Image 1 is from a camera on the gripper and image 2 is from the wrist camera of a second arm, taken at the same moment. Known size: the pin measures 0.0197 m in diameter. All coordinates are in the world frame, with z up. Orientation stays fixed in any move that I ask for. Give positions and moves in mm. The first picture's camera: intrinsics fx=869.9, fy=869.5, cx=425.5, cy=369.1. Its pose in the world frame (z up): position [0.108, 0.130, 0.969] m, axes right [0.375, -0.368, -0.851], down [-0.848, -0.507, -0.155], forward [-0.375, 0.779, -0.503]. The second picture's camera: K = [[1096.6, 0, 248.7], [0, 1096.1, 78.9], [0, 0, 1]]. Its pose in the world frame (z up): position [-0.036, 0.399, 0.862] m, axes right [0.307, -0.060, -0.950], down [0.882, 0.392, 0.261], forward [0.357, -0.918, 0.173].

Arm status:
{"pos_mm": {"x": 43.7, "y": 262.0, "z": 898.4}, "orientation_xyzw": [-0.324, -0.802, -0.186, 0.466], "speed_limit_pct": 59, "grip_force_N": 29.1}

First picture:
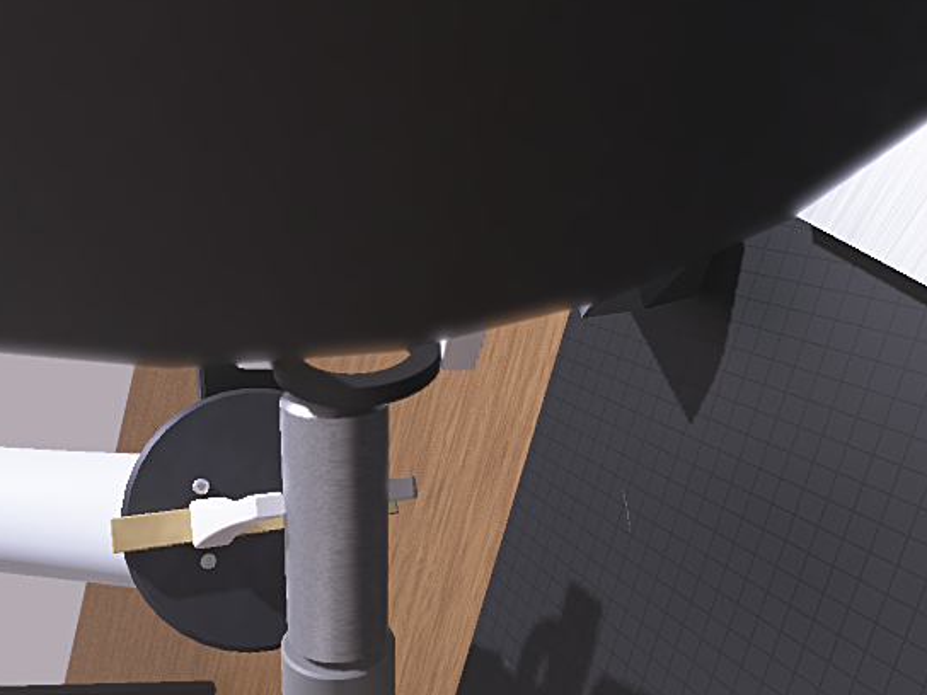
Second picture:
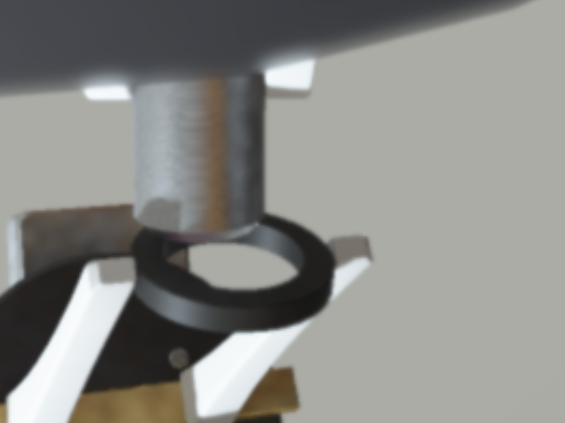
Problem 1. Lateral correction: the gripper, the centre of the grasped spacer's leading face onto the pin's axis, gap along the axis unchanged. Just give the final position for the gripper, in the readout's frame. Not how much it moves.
{"x": 42.8, "y": 259.3, "z": 903.6}
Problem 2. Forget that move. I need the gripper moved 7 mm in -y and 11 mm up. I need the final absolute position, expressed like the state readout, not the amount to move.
{"x": 43.7, "y": 255.0, "z": 909.4}
